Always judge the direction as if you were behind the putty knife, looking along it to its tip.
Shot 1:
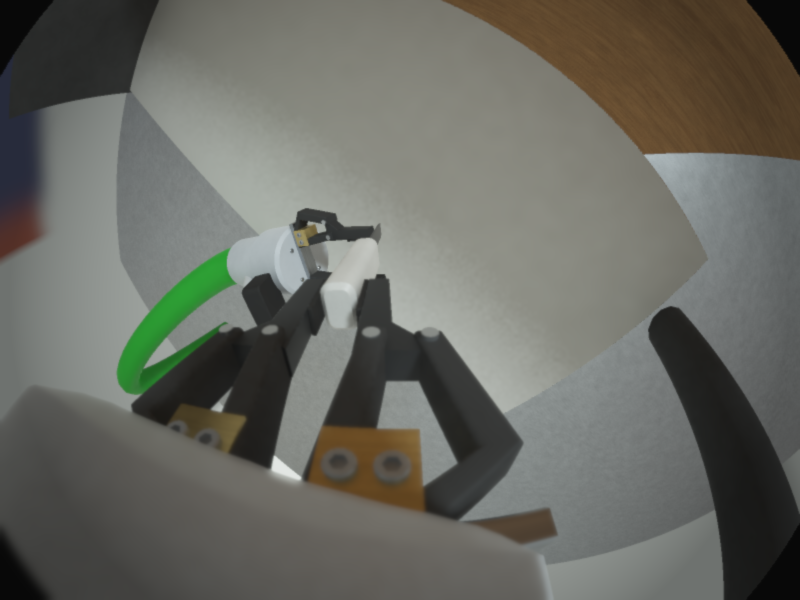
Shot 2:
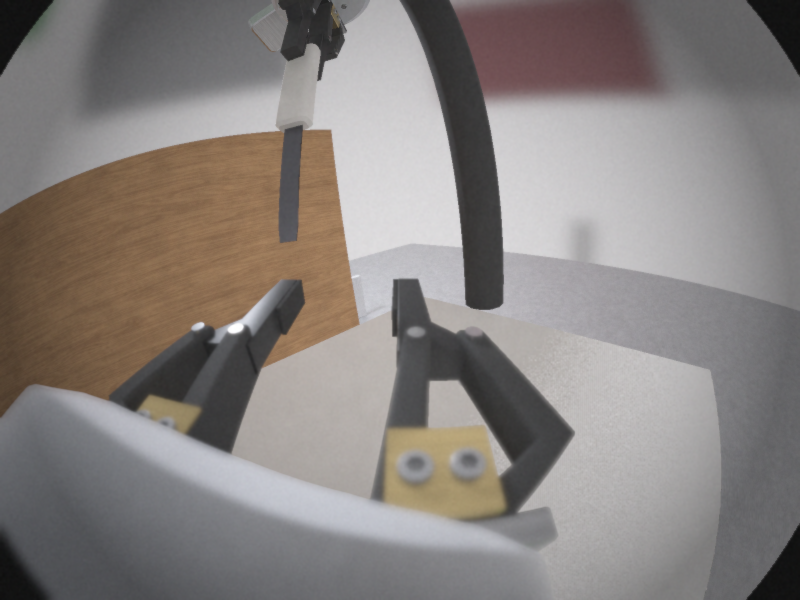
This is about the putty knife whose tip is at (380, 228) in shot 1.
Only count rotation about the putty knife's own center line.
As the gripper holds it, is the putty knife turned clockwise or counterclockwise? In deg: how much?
5 degrees counterclockwise
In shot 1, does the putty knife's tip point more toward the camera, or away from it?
away
